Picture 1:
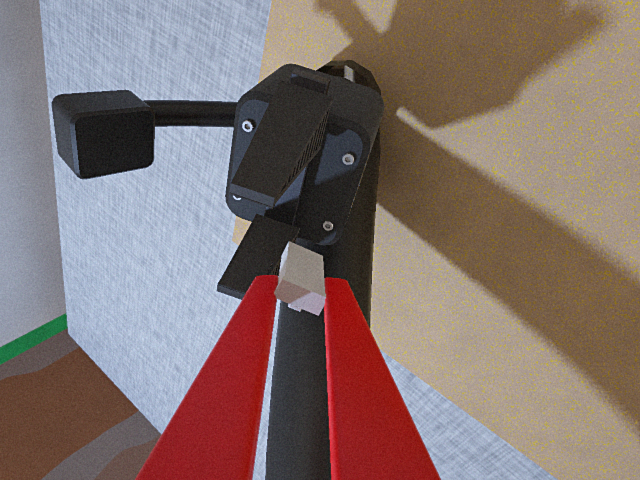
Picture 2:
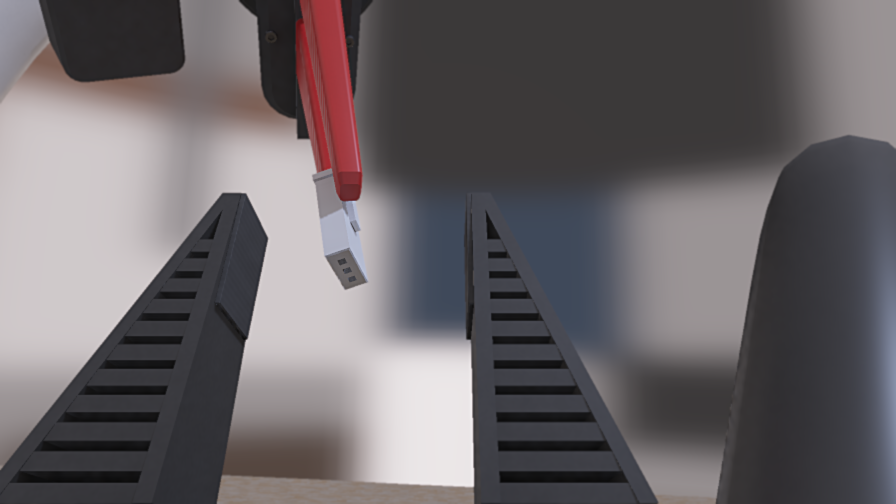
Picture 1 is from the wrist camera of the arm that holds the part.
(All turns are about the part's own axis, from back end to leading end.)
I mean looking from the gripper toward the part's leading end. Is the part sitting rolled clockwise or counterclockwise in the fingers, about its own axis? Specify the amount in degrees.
22.8 degrees clockwise

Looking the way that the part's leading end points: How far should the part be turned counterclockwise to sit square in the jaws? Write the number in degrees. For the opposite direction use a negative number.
22.8

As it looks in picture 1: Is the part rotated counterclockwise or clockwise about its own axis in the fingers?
clockwise

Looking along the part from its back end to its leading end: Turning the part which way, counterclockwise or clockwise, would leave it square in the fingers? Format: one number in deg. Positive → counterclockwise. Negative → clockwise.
22.8
